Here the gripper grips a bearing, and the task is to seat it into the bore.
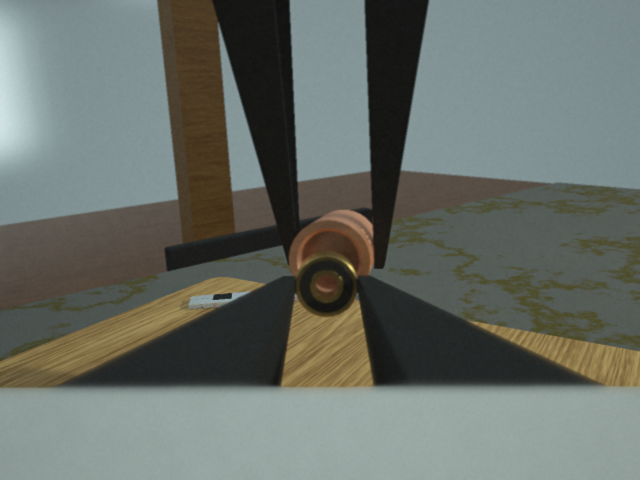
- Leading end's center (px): (326, 280)
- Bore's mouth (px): (329, 261)
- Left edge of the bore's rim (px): (300, 260)
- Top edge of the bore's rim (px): (329, 231)
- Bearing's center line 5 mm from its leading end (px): (326, 284)
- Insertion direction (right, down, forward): [0.19, -0.15, 0.97]
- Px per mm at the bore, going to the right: 3.1
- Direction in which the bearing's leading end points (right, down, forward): [0.01, -0.14, 0.99]

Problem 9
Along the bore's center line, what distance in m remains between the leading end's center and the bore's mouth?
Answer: Unclear from nearly end-on: about 0.0050 to 0.0230 m. A look from the side would help.
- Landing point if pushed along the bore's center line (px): (331, 274)

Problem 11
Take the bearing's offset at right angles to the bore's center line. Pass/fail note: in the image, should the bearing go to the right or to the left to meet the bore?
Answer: To the left

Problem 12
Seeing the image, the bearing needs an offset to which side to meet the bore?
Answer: The left

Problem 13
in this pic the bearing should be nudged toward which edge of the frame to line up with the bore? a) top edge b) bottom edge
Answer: a

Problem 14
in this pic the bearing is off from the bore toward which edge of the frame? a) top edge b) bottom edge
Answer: b

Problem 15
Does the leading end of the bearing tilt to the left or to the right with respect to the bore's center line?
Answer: Left
